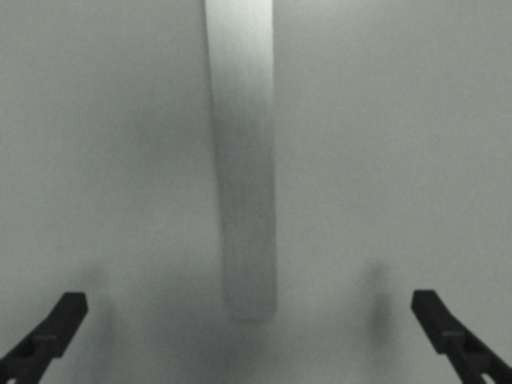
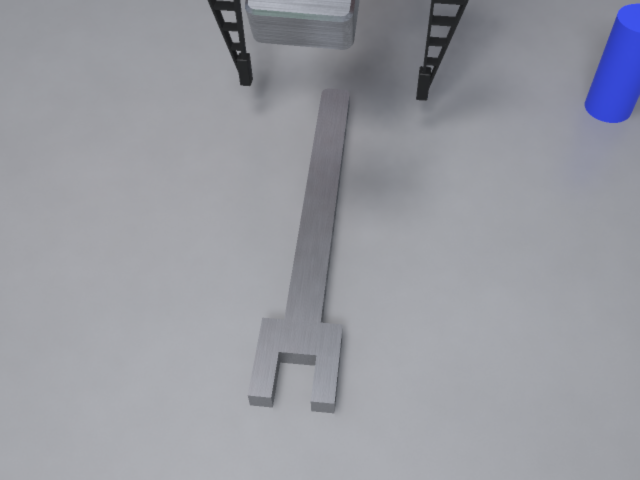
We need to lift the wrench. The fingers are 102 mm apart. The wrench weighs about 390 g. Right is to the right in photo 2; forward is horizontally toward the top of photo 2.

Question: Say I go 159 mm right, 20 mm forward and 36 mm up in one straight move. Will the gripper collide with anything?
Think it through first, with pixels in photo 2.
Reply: Path of the gripper's tip: [333, 89] to [602, 15]
Height above the table: 29 mm to 65 mm
After 112 mm, a finger hits the cylinder at [623, 24].
Answer: Yes
